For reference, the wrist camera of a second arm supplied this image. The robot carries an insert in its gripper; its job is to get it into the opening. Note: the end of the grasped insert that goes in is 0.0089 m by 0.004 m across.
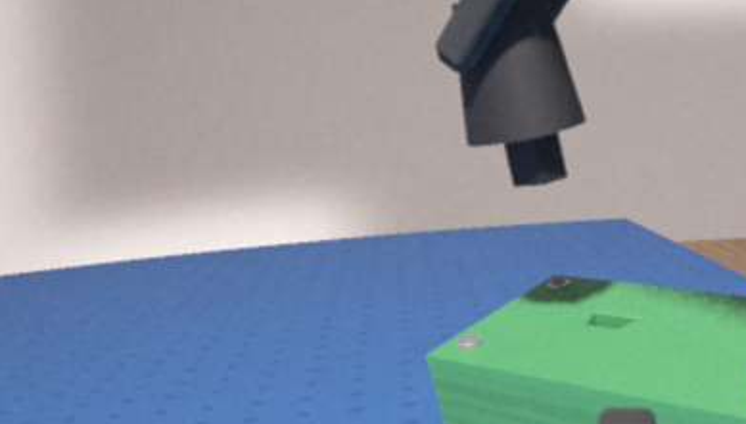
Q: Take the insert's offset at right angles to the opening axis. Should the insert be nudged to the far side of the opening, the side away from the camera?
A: Yes

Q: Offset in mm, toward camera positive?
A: 9 mm

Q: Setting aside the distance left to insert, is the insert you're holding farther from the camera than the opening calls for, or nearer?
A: Nearer

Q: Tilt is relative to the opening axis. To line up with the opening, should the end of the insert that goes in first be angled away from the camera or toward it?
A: away

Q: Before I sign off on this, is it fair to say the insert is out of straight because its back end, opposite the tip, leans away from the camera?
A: Yes

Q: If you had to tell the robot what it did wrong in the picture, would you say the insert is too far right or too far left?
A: I'd say it's too far left.

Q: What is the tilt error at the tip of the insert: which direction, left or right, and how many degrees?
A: Right, 2.1°

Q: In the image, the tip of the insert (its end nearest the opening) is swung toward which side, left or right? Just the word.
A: right
